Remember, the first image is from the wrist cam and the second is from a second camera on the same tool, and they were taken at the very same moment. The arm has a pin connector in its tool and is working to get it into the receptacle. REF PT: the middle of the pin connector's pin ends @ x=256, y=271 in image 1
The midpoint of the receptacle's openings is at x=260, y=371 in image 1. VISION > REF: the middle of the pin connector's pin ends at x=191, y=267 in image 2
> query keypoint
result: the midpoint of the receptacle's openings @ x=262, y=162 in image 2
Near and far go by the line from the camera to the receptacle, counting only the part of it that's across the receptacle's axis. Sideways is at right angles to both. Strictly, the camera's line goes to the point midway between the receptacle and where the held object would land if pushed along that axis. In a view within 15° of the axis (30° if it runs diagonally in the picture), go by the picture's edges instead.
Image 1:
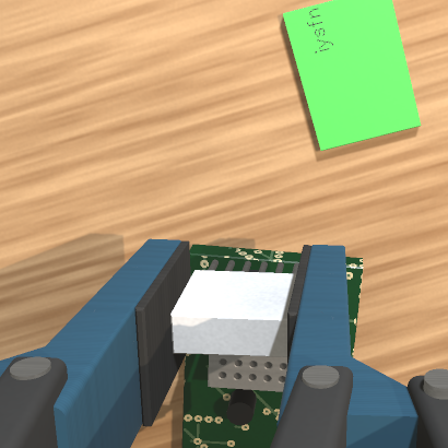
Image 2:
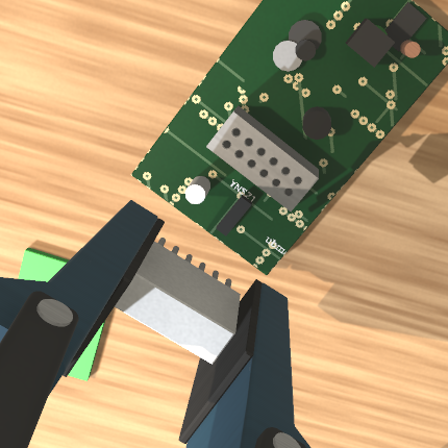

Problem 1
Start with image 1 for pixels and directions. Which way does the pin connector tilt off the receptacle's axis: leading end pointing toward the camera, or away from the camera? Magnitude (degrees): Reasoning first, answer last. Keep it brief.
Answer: Leading end at x=256, y=271
20 mm back along its center line: x=239, y=317
If it were straight, that would be at x=244, y=314
The difference has a component of 4.3 px away from the camera
At about 4.77 px/mm, that's 4.3 / 4.77 = 0.9 mm
Its back end leans asin(0.9 / 20) = 3° that way, so its leading end points toward the camera
Answer: toward, 3°
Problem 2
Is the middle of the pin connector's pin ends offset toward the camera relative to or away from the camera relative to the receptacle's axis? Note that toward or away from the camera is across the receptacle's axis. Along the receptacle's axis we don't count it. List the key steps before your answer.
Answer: Image 1: leading end at x=256, y=271, receptacle at x=260, y=371
Image 2: leading end at x=191, y=267, receptacle at x=262, y=162
Let g be the gap along the axis, d the offset away from image 1's camera, and s the offset to the right in image 1
s ≈ -6.0 mm
In image 1 it looks -20.4 mm out along the axis: 0.53 g + 0.85 d + 0.03 s = -20.4
In image 2 it looks 27.3 mm out along the axis: 0.24 g - 0.85 d - 0.47 s = 27.3
Solving: g = 5.5 mm, d = -27.2 mm
Answer: toward
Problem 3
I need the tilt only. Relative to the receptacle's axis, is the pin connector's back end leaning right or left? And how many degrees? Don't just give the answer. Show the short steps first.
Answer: Leading end at x=256, y=271
20 mm back along its center line: x=239, y=317
If it were straight, that would be at x=244, y=314
The difference has a component of 3.4 px left
At about 5.36 px/mm, that's 3.4 / 5.36 = 0.6 mm
Its back end leans asin(0.6 / 20) = 2° that way, so its leading end points right
Answer: left, 2°
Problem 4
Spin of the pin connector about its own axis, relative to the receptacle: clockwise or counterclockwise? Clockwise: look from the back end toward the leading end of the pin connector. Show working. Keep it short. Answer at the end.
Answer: Across its leading end, its midline runs from x=215, y=269 to x=297, y=272
Matched to the receptacle, that would run from x=215, y=267 to x=296, y=275
So it's rolled about 4° counterclockwise
Answer: counterclockwise
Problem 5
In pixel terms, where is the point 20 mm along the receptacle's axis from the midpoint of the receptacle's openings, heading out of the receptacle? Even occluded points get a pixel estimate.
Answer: x=249, y=423
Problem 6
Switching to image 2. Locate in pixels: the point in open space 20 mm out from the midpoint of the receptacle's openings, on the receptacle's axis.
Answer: x=255, y=186
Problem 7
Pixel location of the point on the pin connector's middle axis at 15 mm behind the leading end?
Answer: x=182, y=294
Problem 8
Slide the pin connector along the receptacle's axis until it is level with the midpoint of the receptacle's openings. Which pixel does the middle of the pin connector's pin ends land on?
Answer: x=195, y=258
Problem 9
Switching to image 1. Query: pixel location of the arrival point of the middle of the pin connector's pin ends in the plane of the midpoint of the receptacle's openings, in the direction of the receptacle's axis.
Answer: x=259, y=261
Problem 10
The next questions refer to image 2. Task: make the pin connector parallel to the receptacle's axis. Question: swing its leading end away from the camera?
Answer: no
